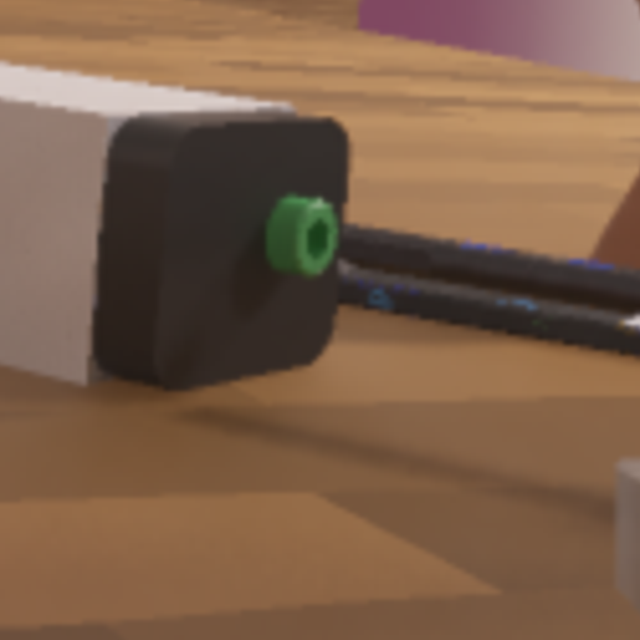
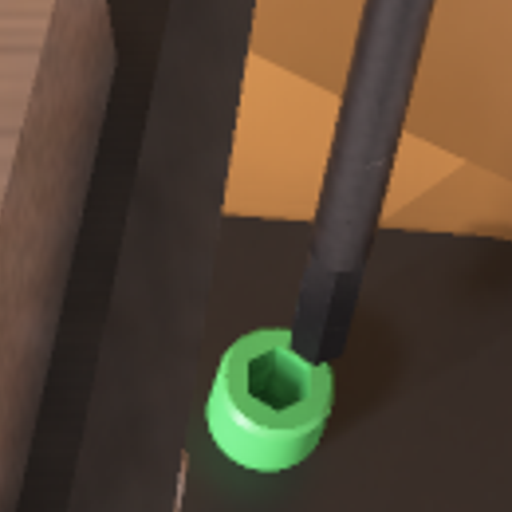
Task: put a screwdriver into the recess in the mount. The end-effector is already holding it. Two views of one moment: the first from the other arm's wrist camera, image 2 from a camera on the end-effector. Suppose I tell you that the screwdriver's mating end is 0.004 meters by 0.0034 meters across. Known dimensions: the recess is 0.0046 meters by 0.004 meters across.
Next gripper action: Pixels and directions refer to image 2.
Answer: Swing the screwdriver's tail end 4° right, pivoting on its tip. Turn it 6° counterclockwise, as seen from its tail end. Move the screwdriver 2 mm left. Then slide it straight in.
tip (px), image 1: [347, 246]
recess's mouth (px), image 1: [318, 239]
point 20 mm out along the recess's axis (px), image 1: [491, 271]
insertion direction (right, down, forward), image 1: [-0.79, -0.12, 0.60]
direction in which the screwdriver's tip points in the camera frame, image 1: [-0.83, -0.11, 0.54]
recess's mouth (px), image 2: [278, 378]
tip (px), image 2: [317, 340]
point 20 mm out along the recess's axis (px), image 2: [347, 184]
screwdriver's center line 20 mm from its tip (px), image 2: [366, 138]
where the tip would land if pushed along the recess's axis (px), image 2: [301, 382]
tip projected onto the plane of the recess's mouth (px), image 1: [309, 239]
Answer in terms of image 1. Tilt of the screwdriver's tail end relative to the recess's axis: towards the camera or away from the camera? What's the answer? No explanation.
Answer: away
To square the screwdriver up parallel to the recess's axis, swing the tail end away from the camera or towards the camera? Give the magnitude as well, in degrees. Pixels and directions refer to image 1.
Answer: 4° towards
